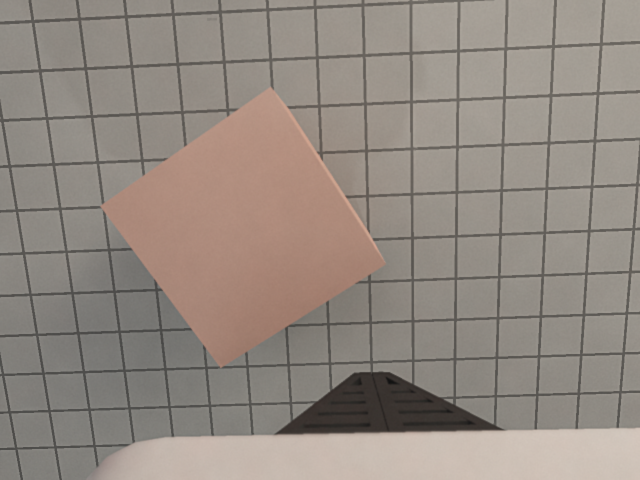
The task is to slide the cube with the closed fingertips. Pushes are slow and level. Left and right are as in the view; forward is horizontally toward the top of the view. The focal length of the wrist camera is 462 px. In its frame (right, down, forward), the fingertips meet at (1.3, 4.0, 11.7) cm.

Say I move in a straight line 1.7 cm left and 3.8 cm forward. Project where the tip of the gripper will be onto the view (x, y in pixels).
(301, 251)

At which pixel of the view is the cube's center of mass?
(258, 220)

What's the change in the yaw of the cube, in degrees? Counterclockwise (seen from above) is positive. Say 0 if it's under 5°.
11
